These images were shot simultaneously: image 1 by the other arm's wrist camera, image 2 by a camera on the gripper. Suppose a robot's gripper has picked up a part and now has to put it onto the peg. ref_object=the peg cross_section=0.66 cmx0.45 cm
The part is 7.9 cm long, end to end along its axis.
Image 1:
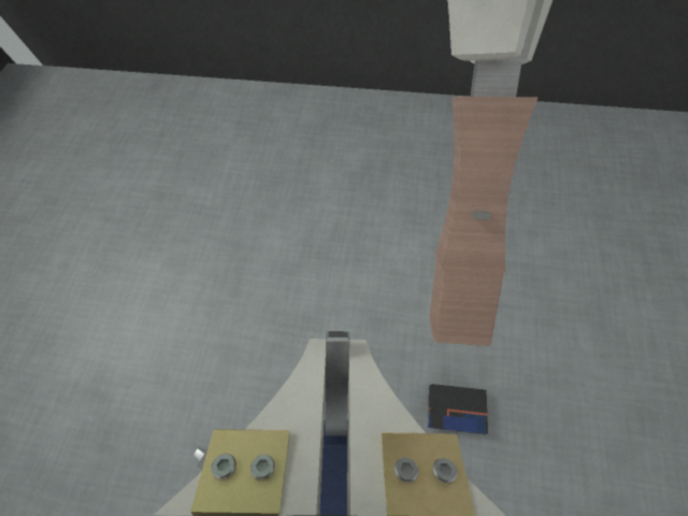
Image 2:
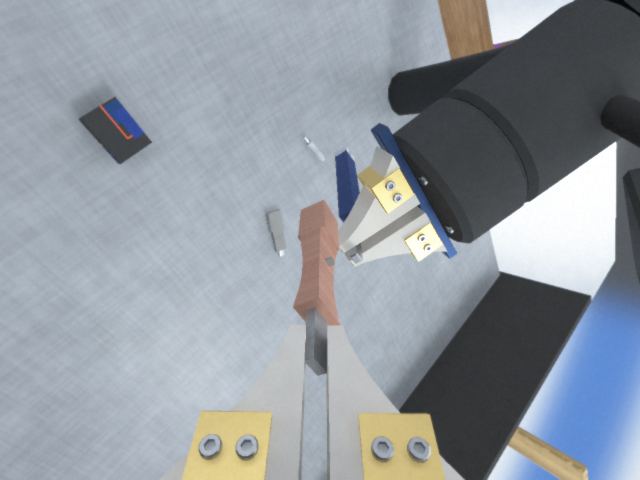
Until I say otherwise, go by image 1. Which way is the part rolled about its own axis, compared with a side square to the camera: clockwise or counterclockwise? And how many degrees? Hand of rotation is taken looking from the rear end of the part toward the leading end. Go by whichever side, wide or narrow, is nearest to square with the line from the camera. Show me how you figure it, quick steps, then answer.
Across its leading end, its midline runs from [431, 330] to [485, 333]
Square to the camera, that would run from [431, 326] to [486, 337]
So it's rolled about 14° counterclockwise
So: 14° counterclockwise
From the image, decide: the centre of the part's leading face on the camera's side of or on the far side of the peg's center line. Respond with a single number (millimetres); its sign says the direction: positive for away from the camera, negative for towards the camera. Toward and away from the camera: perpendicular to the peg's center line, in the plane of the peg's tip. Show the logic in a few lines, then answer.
Image 1: leading end at [458, 331], peg at [337, 334]
Image 2: leading end at [319, 216], peg at [356, 259]
Let g be the gap along the axis, d the offset away from image 1's camera, and s the offset to the right in image 1
s ≈ 32.8 mm
In image 1 it looks 1.2 mm out along the axis: 0.83 g + 0.54 d - 0.1 s = 1.2
In image 2 it looks -15.0 mm across the axis (right is positive): -0.97 d - 0.25 s = -15.0
Solving: g = 0.8 mm, d = 7.0 mm
So: 7.0
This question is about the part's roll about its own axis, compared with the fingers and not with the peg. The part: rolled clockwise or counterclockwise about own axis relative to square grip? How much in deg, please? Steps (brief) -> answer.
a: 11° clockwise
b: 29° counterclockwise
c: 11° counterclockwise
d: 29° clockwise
Across its leading end, its midline runs from [431, 330] to [485, 333]
Square in the fingers, that would run from [433, 323] to [485, 340]
So it's rolled about 29° counterclockwise
So: b
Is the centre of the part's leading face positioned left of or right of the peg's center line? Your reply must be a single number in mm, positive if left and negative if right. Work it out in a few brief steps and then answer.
Leading end at [458, 331], peg at [337, 334]
Gap along the axis ≈ 0.9 mm
Pushed straight on, it lands at [457, 334]
Its miss has a component of 119.7 px right
Scale that way ≈ 3.65 px/mm
Offset = 119.7 / 3.65 = 32.8 mm
So: -32.8
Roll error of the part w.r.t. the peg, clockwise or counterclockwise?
Clockwise
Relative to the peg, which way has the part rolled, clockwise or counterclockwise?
Clockwise
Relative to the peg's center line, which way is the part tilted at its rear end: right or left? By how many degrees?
0°
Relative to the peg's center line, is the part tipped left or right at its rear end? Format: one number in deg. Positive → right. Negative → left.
0
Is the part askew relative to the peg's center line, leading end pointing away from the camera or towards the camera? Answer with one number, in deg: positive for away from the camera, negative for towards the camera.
-1
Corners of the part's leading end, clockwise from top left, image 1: [428, 318], [480, 321], [491, 347], [433, 343]
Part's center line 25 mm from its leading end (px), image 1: [470, 247]
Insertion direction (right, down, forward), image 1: [-0.02, 0.93, 0.38]
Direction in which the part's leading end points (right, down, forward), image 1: [-0.02, 0.93, 0.37]
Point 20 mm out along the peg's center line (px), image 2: [359, 286]
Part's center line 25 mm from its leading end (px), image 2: [318, 250]
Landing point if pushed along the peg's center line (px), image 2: [319, 215]
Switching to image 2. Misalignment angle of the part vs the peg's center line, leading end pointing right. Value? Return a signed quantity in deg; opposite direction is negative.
0
